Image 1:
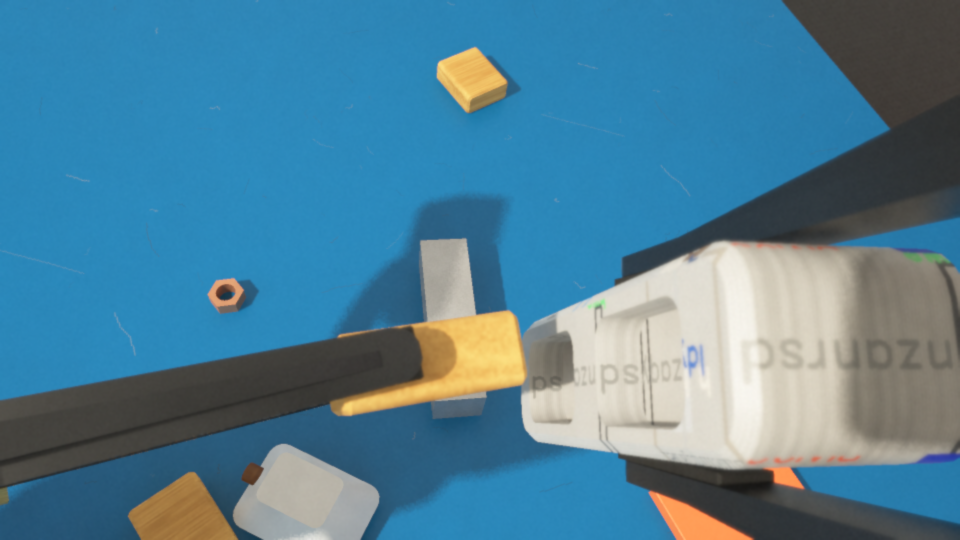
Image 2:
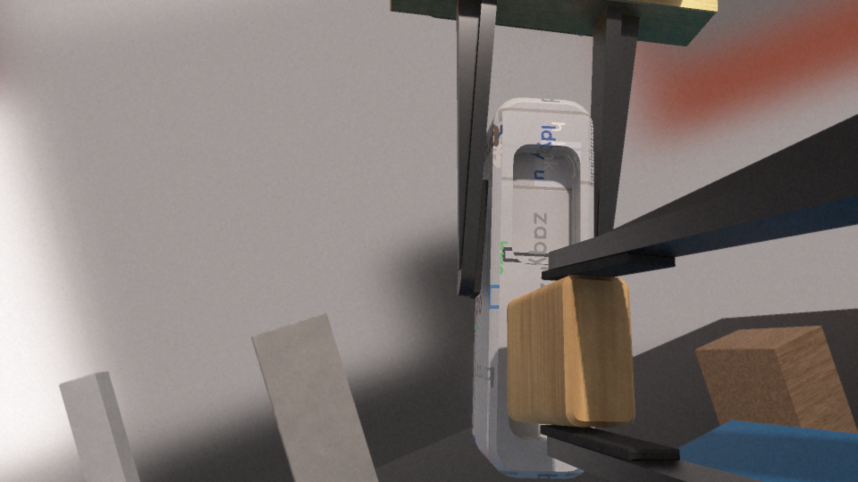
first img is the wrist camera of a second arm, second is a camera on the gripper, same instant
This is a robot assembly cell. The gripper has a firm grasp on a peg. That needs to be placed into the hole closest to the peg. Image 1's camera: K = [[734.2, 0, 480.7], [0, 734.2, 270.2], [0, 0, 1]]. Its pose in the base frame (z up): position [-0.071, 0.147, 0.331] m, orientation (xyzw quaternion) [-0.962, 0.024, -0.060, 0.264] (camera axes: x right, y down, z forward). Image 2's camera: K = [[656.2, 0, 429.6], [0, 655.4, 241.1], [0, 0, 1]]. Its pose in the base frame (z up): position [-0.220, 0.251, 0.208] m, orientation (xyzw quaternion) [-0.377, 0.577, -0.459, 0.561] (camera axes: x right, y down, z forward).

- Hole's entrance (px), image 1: (549, 379)
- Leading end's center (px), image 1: (500, 351)
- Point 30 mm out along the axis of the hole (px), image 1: (422, 379)
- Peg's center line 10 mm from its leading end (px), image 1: (458, 358)
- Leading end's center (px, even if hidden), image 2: (533, 360)
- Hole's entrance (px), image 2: (545, 374)
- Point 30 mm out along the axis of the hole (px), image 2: (574, 380)
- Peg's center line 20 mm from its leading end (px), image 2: (565, 354)
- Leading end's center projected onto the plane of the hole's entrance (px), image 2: (524, 359)
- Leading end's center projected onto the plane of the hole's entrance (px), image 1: (553, 352)

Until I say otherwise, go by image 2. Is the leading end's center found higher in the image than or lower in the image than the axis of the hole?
Higher

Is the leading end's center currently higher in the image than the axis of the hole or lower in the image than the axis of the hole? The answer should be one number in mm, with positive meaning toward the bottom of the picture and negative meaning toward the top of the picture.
-4

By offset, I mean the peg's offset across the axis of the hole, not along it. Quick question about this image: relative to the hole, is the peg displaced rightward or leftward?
It's displaced leftward.

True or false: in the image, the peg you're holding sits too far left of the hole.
True

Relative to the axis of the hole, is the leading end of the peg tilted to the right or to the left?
Left

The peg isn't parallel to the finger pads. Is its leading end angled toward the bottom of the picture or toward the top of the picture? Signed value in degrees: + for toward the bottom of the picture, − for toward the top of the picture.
5

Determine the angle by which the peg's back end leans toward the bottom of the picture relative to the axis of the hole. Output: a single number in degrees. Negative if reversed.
-5

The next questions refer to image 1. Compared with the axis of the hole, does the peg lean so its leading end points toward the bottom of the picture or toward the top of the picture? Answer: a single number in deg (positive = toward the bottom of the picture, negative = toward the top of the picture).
-9
